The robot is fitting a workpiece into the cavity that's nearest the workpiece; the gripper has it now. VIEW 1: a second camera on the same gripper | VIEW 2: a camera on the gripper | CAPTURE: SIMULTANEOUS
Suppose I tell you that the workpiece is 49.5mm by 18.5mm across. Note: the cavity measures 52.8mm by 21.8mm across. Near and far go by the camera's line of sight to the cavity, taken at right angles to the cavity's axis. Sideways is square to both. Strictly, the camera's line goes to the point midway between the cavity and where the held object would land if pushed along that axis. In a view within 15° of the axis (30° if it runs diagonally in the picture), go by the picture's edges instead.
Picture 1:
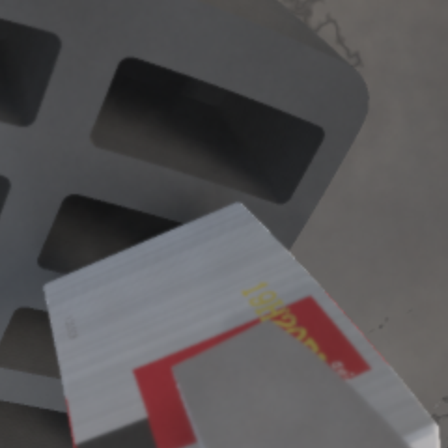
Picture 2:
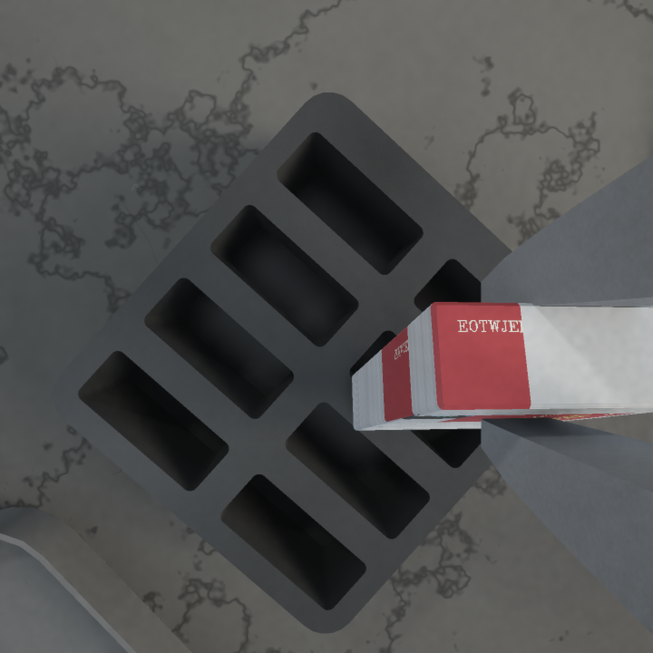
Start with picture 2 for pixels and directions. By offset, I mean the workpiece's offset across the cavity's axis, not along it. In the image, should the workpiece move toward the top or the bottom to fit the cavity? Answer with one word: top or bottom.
bottom
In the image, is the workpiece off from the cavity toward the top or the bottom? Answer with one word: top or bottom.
top
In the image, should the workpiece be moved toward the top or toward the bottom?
Bottom
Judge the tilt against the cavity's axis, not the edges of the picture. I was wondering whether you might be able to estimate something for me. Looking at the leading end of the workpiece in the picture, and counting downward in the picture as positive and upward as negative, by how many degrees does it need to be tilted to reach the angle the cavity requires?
-15°
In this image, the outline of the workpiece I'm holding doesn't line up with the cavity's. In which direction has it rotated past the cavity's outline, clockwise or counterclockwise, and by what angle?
Counterclockwise, 42°.
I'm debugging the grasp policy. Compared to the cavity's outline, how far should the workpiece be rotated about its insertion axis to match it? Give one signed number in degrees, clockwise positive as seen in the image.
42°
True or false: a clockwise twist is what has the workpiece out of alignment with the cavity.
False
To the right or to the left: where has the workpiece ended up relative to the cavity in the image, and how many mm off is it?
To the left, 1 mm
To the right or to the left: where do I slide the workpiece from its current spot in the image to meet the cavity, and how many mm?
To the right, 1 mm
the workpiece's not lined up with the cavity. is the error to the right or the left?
to the left
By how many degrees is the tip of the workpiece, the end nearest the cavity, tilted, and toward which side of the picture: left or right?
4° to the left
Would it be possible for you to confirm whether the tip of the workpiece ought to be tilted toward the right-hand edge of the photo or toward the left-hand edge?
It ought to be tilted toward the right-hand edge.
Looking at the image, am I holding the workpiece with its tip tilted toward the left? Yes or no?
Yes
